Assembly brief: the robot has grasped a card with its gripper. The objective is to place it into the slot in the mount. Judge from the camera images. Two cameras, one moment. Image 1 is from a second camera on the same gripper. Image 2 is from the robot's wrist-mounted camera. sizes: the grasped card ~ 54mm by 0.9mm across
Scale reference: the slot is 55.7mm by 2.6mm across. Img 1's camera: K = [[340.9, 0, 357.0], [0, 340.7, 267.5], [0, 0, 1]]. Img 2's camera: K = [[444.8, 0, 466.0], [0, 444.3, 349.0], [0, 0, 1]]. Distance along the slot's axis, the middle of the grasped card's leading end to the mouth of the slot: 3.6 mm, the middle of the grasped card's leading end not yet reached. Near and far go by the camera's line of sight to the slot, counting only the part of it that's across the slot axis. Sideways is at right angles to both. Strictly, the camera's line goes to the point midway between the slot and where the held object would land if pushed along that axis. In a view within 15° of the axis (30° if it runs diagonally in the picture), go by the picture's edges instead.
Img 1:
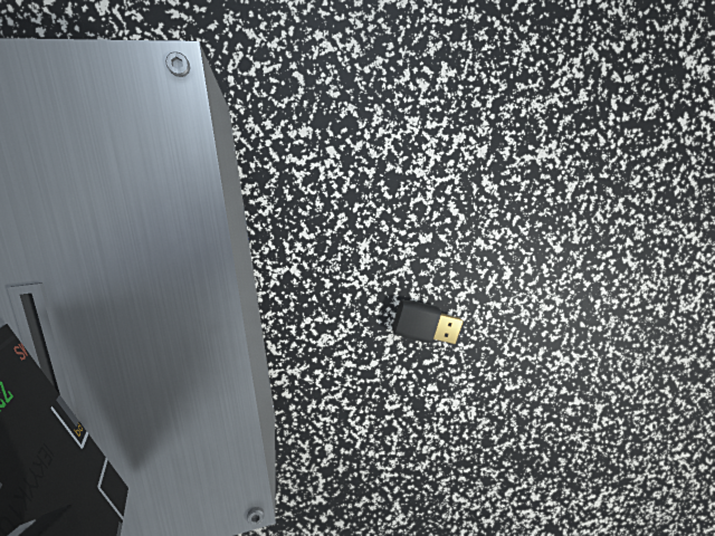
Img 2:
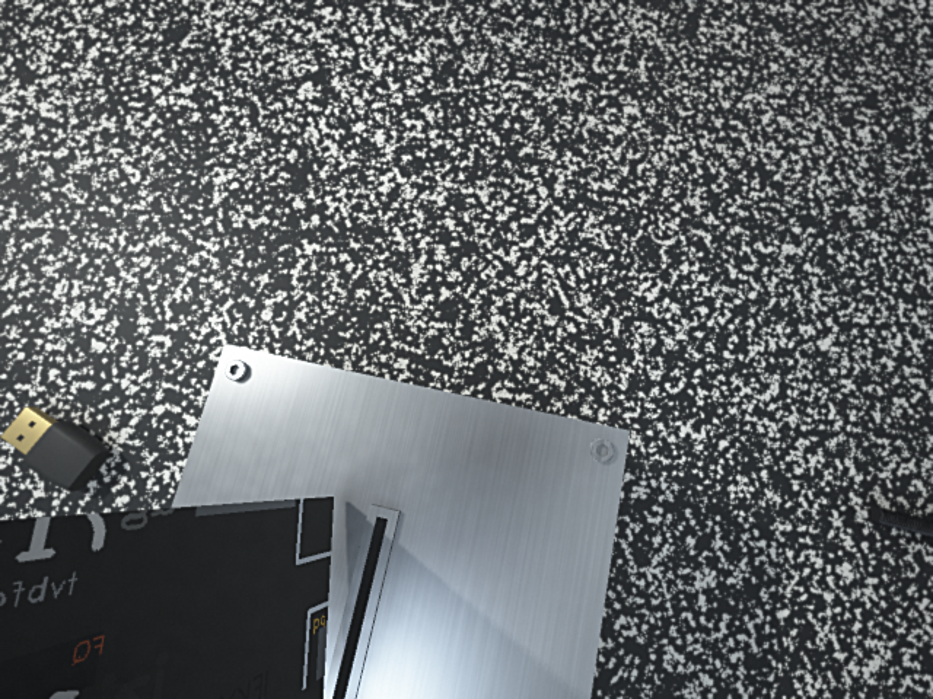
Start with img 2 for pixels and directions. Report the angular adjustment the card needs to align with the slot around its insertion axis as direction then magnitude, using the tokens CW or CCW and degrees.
CW 15
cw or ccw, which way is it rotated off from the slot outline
ccw
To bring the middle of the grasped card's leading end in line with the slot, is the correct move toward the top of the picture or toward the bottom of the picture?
down
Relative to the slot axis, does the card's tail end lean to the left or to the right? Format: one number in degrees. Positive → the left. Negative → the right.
13
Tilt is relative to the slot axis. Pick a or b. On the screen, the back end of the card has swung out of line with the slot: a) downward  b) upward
b
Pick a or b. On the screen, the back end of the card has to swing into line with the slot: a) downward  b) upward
a
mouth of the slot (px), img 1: (55, 397)
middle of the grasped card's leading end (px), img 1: (72, 414)
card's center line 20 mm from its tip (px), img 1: (45, 465)
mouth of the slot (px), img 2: (348, 657)
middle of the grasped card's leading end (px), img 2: (325, 638)
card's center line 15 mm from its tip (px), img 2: (273, 667)
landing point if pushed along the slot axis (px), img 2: (331, 630)
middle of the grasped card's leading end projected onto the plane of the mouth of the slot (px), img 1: (79, 406)
